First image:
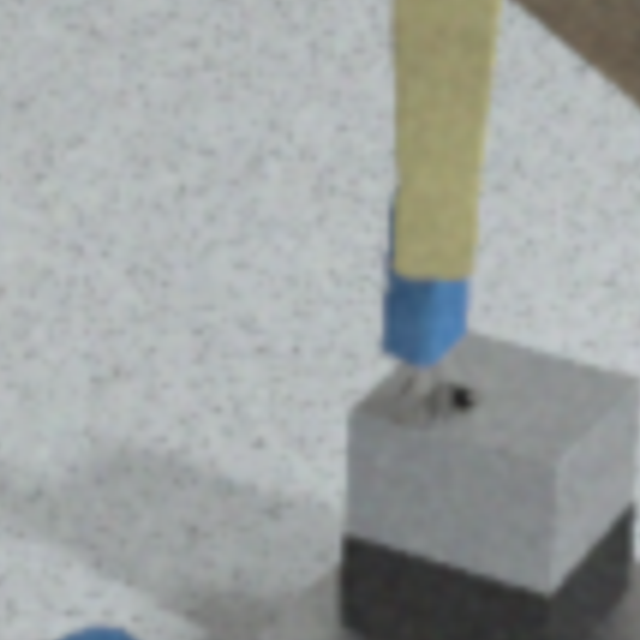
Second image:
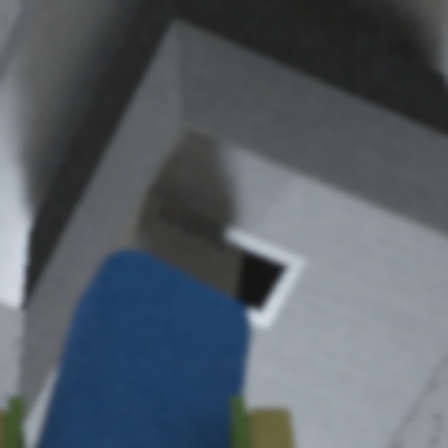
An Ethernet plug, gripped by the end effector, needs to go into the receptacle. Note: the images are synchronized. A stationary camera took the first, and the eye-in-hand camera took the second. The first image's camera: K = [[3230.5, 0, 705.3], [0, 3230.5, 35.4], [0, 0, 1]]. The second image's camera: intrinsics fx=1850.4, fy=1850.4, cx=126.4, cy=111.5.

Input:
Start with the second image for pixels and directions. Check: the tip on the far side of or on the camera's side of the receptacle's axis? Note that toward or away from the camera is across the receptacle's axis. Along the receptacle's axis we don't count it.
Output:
camera's side

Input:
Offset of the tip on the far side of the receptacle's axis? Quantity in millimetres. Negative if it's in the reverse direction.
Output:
-4.9

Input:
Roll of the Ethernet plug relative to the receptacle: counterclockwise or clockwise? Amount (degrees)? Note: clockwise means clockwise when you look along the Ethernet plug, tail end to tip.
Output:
clockwise, 3°

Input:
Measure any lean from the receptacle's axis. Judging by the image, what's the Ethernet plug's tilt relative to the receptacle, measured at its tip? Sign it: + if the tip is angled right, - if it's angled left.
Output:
8°

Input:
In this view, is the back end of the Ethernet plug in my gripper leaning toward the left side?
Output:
Yes

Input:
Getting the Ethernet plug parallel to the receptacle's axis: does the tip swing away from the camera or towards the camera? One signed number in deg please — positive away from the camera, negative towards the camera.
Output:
1
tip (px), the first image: (418, 405)
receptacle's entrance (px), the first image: (443, 399)
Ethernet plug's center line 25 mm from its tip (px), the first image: (426, 297)
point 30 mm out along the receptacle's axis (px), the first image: (450, 257)
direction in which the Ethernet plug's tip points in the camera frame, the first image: [-0.11, 0.85, 0.51]
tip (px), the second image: (180, 238)
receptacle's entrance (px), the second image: (226, 269)
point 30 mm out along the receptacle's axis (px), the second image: (243, 435)
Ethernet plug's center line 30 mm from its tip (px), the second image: (144, 407)
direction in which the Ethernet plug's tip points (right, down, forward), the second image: [0.13, -0.45, 0.89]
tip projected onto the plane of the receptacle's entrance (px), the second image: (179, 232)
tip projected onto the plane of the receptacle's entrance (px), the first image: (418, 411)

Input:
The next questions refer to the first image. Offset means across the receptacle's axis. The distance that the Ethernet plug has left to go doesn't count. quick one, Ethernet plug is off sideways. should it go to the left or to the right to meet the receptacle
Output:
to the right

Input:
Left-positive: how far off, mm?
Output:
4.6 mm
